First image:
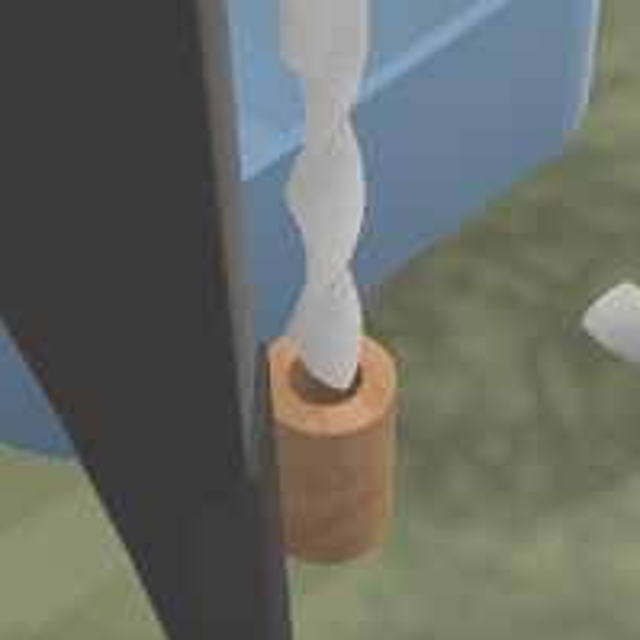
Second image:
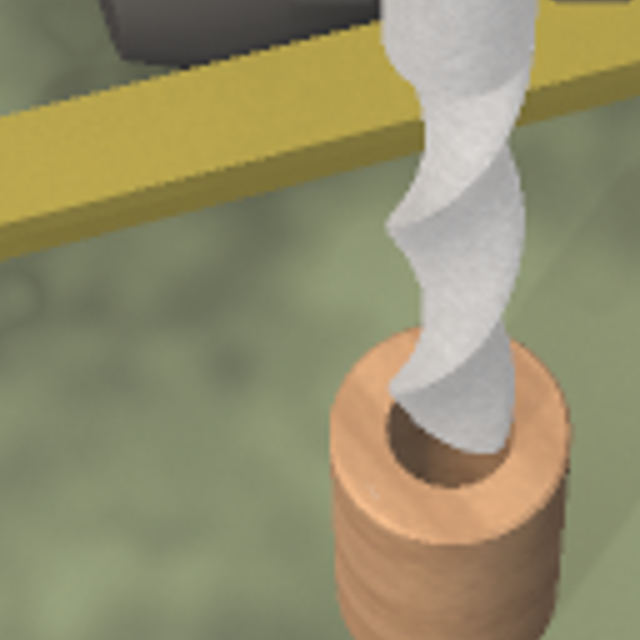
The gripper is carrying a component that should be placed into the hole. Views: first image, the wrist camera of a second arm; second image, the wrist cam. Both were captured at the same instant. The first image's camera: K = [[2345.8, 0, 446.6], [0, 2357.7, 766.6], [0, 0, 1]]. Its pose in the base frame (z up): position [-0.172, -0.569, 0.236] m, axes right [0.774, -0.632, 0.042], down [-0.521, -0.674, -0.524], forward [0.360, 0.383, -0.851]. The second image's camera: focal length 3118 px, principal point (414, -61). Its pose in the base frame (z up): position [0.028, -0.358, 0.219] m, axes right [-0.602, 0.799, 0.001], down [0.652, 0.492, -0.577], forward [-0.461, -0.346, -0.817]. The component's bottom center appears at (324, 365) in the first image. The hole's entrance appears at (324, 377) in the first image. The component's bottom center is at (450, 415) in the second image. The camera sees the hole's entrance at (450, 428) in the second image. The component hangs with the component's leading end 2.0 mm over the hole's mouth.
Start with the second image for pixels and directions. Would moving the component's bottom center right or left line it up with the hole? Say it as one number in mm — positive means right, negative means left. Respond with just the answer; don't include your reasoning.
0.0
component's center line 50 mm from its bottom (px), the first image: (324, 43)
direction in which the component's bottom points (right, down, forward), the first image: [-0.04, 0.52, 0.85]
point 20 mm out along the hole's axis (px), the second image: (453, 293)
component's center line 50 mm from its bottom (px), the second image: (459, 26)
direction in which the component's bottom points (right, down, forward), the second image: [0.00, 0.58, 0.82]
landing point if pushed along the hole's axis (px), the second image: (450, 428)
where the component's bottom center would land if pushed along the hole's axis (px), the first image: (324, 377)
